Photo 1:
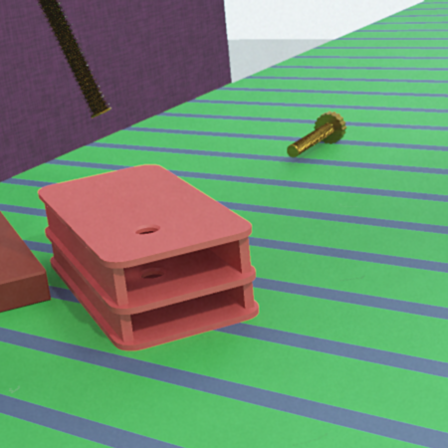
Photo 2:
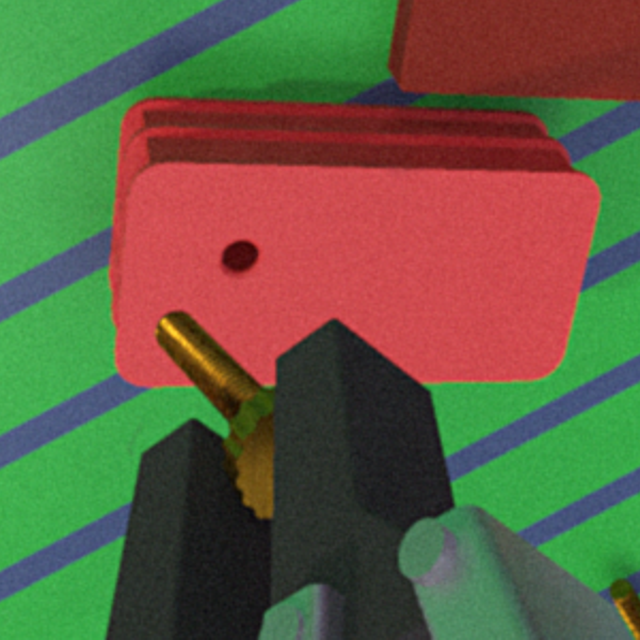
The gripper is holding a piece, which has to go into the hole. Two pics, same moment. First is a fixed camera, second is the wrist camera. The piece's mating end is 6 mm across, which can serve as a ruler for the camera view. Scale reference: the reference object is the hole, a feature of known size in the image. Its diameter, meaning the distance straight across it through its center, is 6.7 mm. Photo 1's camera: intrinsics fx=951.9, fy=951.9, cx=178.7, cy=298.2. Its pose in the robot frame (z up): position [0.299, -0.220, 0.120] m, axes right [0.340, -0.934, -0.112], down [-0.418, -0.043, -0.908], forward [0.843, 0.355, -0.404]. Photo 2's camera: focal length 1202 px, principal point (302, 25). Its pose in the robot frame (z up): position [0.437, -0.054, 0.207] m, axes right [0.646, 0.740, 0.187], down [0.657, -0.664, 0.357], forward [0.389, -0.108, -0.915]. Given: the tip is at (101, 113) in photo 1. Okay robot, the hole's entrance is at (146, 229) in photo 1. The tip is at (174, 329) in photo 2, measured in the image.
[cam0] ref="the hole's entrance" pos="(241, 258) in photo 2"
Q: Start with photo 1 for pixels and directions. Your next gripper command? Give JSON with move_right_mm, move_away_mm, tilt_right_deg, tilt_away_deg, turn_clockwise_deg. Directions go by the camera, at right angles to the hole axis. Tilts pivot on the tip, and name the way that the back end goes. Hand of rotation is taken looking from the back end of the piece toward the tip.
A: {"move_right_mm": 7.8, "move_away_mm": 19.4, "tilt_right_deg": 17, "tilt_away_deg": -9, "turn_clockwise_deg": 0}
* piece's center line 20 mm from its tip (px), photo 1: (66, 40)
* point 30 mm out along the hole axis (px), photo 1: (132, 128)
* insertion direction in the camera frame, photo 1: [0.11, 0.91, 0.40]
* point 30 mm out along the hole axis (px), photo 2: (269, 364)
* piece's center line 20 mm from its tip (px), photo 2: (228, 386)
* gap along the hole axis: 40 mm
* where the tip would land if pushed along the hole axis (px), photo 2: (153, 191)
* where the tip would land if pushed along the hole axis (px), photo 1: (122, 256)
